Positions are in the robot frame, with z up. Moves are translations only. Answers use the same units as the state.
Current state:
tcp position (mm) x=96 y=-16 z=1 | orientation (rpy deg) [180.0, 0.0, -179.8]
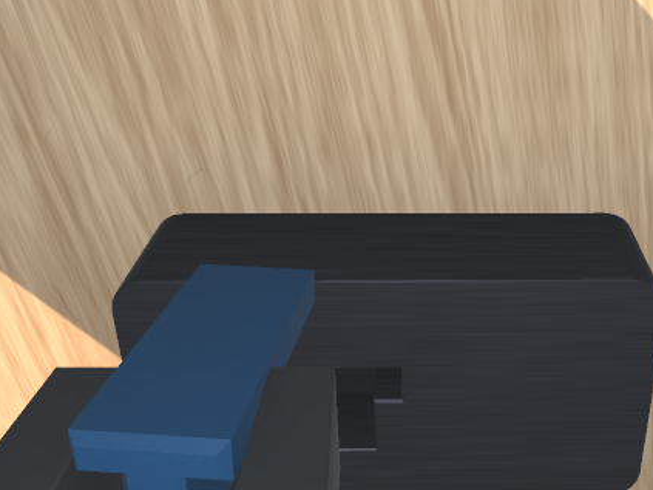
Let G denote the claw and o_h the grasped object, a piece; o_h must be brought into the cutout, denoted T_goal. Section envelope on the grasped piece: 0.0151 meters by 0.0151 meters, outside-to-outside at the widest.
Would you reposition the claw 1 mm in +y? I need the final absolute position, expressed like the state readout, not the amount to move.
x=96 y=-15 z=1
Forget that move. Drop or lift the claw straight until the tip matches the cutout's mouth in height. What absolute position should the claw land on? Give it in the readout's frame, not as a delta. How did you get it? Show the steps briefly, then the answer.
Now at x=96 y=-16 z=1
Move by x=0 y=0 z=-11
x: 96 + 0 = 96
y: -16 + 0 = -16
z: 1 - 11 = -10
Final answer: x=96 y=-16 z=-10
